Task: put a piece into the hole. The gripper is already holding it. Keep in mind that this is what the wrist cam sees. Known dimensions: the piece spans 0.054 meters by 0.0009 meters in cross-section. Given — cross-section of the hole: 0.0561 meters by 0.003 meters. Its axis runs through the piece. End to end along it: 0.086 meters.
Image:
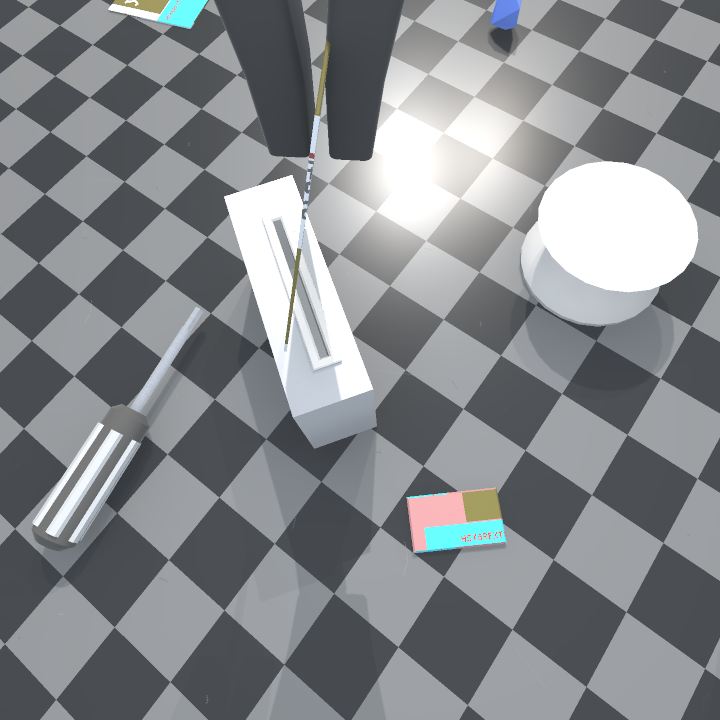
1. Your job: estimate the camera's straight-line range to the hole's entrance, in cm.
18.1 cm
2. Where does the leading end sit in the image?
(295, 279)
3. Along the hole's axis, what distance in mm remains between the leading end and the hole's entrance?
5 mm
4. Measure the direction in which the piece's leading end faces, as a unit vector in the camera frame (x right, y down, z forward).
[-0.19, 0.44, 0.88]
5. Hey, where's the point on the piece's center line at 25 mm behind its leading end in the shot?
(302, 230)
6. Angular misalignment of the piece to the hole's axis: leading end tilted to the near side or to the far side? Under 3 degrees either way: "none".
none
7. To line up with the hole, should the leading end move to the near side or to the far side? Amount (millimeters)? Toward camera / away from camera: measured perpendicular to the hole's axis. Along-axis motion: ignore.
1 mm to the far side
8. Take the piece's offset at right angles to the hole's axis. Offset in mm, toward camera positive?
1 mm
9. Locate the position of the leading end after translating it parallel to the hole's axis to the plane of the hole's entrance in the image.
(298, 286)
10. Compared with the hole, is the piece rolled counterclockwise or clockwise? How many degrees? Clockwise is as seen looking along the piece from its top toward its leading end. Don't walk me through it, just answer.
23 degrees clockwise
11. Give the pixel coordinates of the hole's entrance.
(299, 284)
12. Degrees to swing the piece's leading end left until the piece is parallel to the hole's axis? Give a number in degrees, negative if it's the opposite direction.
-15
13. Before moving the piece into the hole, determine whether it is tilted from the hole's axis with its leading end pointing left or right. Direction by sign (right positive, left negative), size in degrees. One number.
-15
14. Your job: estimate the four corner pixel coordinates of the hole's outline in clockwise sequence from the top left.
(272, 220), (280, 218), (328, 354), (319, 357)
